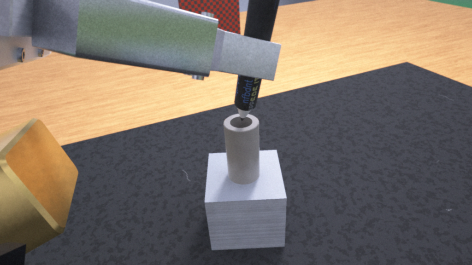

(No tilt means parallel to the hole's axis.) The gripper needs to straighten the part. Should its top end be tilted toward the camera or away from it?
away
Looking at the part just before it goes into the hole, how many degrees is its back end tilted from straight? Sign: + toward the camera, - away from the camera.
+19°
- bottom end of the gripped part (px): [242, 119]
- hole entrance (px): [241, 121]
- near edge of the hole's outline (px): [241, 127]
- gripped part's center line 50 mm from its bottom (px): [254, 53]
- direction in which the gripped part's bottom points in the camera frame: [-0.10, 0.61, 0.79]
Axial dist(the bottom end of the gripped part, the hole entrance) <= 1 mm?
yes
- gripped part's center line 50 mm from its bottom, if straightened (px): [237, 36]
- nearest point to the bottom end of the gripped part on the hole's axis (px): [241, 121]
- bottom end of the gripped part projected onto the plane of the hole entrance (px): [242, 120]
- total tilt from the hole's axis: 21°
